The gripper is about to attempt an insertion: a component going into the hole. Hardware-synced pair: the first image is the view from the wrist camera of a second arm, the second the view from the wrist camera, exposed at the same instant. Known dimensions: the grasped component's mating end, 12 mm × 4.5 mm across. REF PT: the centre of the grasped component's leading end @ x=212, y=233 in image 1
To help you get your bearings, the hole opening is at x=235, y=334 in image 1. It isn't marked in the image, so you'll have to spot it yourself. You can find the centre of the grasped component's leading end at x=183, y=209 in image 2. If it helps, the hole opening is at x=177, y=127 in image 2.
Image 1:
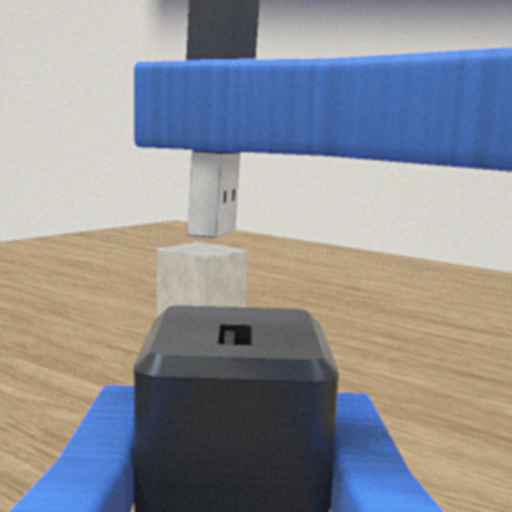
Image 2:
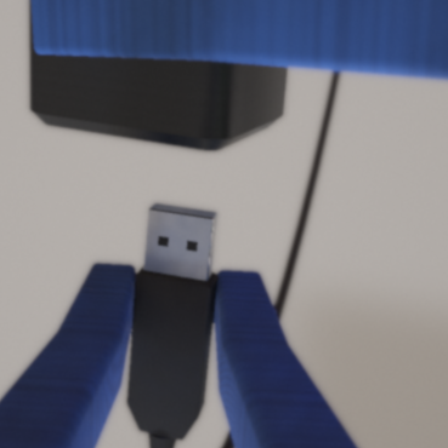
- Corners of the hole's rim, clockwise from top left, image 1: x=219, y=323, x=251, y=324, x=252, y=346, x=217, y=344
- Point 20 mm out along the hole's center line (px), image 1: x=239, y=204
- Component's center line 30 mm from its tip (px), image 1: x=224, y=21
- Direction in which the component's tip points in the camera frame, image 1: [-0.06, 0.97, 0.22]
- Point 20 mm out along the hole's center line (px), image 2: x=172, y=239
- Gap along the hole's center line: 15.6 mm
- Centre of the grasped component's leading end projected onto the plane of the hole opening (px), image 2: x=188, y=124
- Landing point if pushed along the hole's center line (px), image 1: x=210, y=333
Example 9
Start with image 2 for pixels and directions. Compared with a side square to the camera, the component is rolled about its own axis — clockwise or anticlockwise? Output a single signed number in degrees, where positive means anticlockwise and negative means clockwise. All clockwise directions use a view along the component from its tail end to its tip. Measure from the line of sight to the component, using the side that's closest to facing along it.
12
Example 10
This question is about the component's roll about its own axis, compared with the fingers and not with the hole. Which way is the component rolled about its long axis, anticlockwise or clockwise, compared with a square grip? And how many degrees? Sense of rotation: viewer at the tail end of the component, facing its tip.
Anticlockwise, 13°
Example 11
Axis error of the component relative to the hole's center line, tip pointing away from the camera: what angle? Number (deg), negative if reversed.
1
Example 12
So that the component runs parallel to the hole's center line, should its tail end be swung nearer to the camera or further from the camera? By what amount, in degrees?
Further, 1°
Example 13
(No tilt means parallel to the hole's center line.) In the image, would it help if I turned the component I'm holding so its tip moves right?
No
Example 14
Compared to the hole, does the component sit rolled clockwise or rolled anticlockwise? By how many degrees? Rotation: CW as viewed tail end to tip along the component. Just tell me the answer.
Clockwise, 13°
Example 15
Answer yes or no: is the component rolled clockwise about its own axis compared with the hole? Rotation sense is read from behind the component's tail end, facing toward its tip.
Yes
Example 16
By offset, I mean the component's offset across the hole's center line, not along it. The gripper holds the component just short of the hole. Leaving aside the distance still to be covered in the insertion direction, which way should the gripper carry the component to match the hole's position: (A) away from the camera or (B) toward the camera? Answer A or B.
B
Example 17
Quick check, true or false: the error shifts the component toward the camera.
False
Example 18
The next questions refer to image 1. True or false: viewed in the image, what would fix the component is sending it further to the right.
True
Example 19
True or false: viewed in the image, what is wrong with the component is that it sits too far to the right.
False
